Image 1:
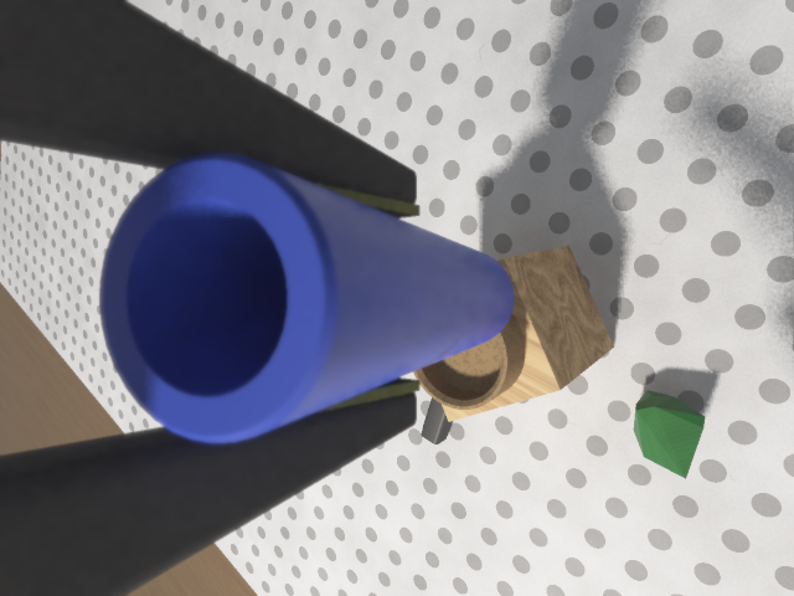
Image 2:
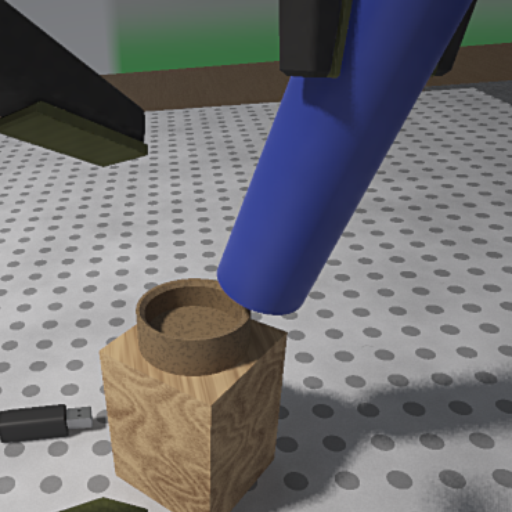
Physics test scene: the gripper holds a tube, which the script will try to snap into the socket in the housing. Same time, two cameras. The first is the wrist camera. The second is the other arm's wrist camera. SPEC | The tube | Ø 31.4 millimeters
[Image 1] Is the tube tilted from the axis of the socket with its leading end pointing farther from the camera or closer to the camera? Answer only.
farther
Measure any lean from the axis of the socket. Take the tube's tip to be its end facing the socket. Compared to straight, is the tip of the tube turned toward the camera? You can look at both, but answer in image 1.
No
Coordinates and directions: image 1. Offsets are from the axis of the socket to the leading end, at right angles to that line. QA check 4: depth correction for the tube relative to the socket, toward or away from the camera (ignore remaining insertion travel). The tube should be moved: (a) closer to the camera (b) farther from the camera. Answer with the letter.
b
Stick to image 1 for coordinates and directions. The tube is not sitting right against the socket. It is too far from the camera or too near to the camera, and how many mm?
Too near to the camera, by 16.8 mm.
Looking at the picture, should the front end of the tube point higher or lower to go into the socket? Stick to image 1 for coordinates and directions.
higher
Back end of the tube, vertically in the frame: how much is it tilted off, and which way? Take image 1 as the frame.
2°, up
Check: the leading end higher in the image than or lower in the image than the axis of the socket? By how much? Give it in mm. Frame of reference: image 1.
higher, 16.4 mm
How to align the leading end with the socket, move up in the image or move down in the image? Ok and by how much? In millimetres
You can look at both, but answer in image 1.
down, 16.4 mm
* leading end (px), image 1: [465, 298]
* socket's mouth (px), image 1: [454, 354]
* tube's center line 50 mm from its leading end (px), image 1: [418, 298]
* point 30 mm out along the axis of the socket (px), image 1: [404, 376]
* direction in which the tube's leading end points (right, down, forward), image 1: [0.35, 0.00, 0.94]
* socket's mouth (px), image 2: [192, 306]
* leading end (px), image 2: [260, 283]
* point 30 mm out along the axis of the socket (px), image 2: [191, 228]
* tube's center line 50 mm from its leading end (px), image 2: [323, 149]
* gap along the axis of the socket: 7.4 mm
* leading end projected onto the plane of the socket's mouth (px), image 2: [259, 301]
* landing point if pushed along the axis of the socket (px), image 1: [476, 294]
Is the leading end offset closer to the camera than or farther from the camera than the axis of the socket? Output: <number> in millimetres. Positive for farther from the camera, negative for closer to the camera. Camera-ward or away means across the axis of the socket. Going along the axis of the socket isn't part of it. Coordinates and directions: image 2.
4.2
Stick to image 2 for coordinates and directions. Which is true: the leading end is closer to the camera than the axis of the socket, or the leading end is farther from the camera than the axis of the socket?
farther
